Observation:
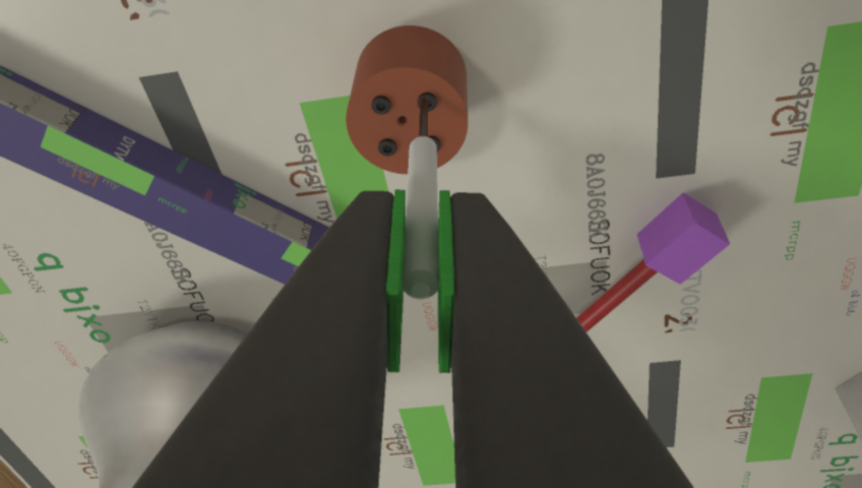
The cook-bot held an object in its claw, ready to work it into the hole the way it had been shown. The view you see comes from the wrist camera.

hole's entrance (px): (402, 120)
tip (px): (424, 97)
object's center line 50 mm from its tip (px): (422, 191)
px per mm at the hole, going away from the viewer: 3.2
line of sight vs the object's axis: 22.1°

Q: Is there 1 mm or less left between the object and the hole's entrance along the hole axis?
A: no
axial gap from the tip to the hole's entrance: 5.9 mm
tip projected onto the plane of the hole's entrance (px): (424, 86)

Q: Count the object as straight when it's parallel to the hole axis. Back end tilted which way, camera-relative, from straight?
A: Toward the camera.

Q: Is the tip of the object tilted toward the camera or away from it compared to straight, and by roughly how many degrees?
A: Away from the camera, 6.6°

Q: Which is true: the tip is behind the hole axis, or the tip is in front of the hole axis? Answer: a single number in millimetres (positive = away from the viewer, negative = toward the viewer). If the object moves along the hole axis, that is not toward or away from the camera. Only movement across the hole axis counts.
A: -11.2

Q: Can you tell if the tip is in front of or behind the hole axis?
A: in front

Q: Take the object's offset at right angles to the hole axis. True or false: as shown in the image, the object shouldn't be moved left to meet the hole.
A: False
